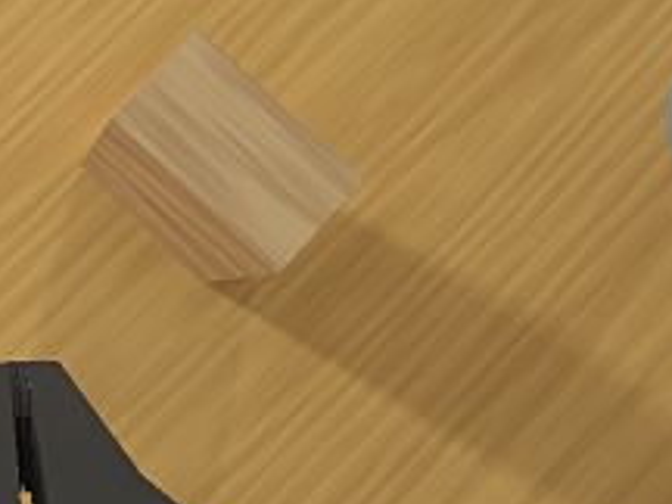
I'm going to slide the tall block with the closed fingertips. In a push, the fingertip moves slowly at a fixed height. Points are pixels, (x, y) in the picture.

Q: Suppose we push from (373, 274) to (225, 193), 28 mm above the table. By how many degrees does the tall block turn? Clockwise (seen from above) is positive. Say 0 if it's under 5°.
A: 0
